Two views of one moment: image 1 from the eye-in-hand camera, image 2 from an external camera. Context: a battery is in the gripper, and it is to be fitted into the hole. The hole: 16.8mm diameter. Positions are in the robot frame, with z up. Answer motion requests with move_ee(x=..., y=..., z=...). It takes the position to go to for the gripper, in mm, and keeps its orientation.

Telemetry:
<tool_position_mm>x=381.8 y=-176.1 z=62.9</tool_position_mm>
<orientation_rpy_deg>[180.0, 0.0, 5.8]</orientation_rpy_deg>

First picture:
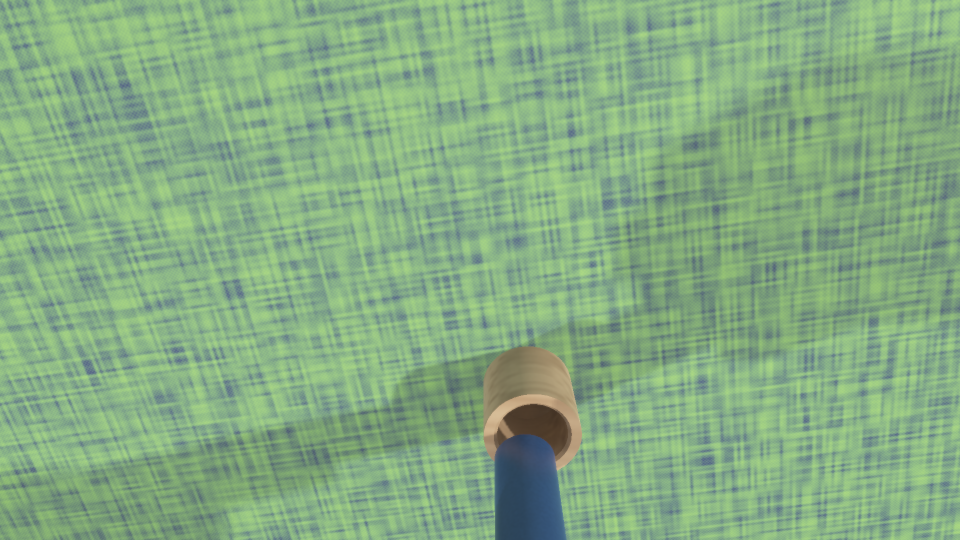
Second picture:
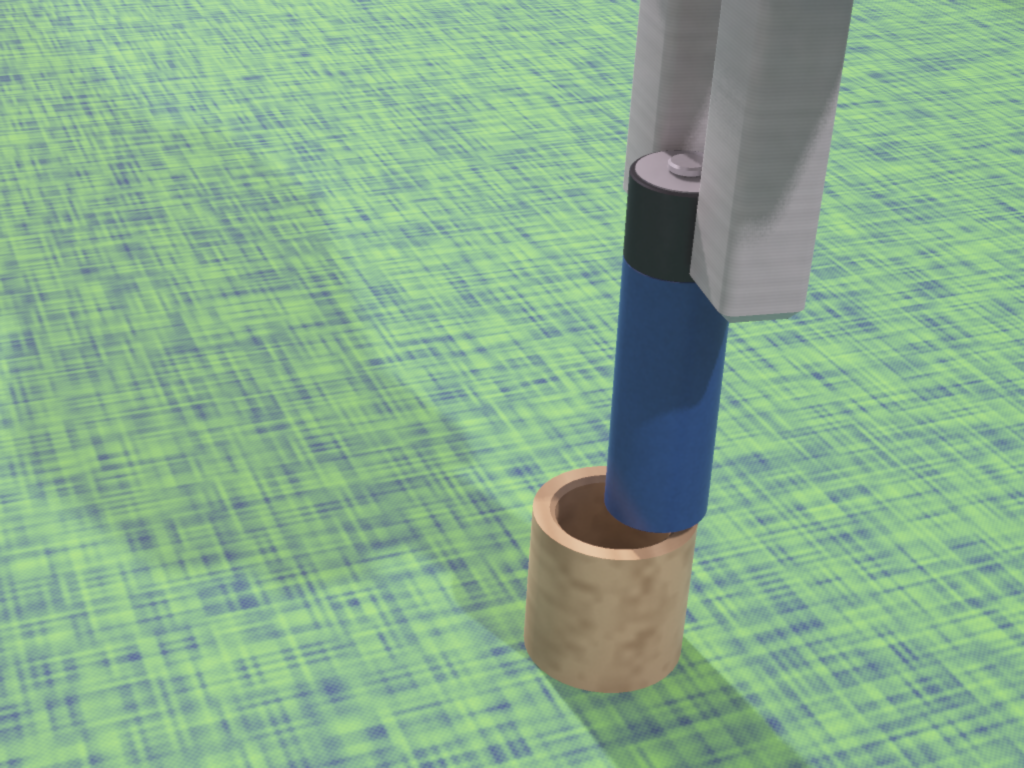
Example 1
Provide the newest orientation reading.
[180.0, 0.0, 5.8]

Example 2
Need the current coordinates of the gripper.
x=381.8 y=-176.1 z=62.9

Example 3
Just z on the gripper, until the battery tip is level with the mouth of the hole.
move_ee(x=381.8, y=-176.1, z=61.1)
